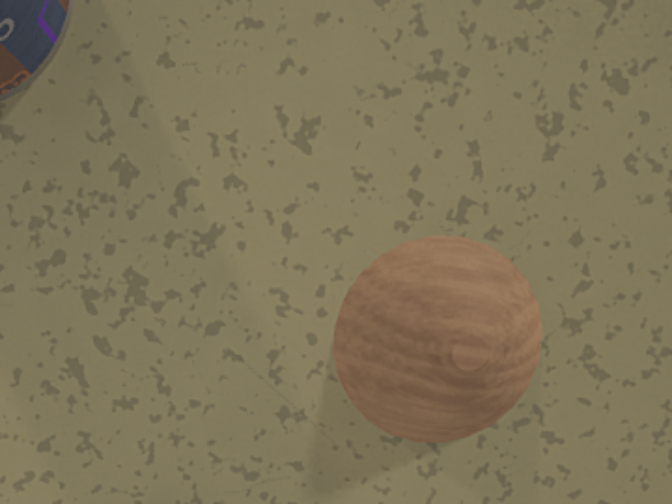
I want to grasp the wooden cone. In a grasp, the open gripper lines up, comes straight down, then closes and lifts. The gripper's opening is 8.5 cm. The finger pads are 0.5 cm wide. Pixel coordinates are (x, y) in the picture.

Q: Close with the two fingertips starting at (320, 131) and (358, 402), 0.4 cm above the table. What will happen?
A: A finger catches its edge, and pushes it aside.
